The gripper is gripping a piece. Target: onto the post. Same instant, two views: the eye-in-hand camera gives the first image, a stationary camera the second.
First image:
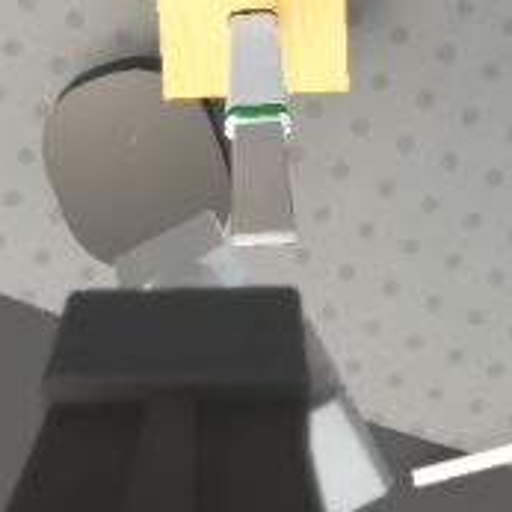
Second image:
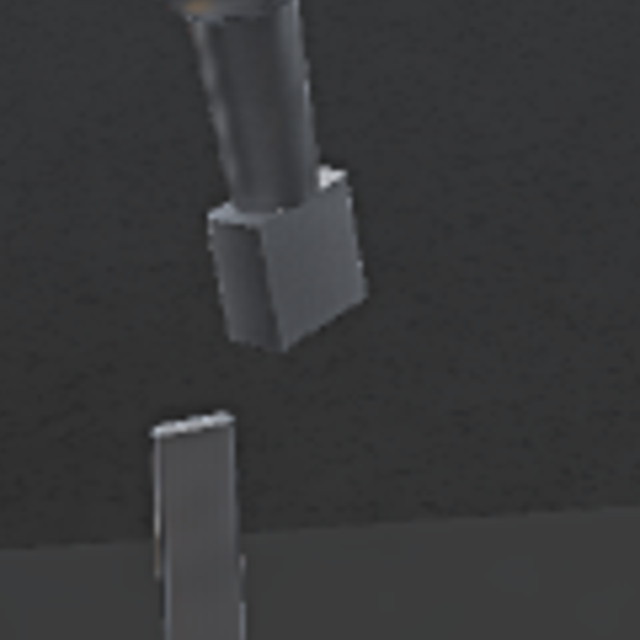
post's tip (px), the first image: [264, 241]
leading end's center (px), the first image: [174, 256]
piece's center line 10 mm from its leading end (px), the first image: [182, 285]
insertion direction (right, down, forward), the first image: [0.01, -0.27, 0.96]
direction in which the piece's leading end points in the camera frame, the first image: [-0.13, -0.22, 0.97]
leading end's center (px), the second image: [298, 320]
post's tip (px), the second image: [190, 421]
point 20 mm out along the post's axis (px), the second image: [179, 233]
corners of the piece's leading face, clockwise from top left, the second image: [227, 342], [316, 286], [369, 298], [280, 355]
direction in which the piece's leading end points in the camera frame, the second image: [0.20, 0.94, 0.28]
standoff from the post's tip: 9.4 mm
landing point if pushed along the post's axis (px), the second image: [303, 408]
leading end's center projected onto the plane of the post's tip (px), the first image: [177, 228]
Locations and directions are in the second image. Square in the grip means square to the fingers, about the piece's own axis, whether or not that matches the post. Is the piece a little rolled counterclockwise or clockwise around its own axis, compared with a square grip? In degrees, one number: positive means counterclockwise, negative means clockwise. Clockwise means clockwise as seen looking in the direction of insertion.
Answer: 25
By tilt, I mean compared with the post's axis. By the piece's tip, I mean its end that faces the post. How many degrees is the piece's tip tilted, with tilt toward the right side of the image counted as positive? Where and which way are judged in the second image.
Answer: 6°
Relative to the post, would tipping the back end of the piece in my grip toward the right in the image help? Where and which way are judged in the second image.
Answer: Yes
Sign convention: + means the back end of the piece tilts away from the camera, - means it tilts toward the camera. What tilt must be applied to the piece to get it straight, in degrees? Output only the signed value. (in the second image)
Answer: +6
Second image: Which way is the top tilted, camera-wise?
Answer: Toward the camera.
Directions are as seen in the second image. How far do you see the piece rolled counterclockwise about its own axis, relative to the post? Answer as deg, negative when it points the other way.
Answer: 24
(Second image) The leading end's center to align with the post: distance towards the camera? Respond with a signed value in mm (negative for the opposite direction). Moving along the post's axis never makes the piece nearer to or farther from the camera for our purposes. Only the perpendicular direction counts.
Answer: 2.4
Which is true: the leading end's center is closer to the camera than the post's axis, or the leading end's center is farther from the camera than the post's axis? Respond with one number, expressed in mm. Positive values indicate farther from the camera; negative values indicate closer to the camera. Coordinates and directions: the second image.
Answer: 2.4
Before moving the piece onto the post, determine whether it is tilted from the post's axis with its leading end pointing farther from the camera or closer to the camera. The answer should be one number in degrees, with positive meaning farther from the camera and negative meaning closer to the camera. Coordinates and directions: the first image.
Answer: 3
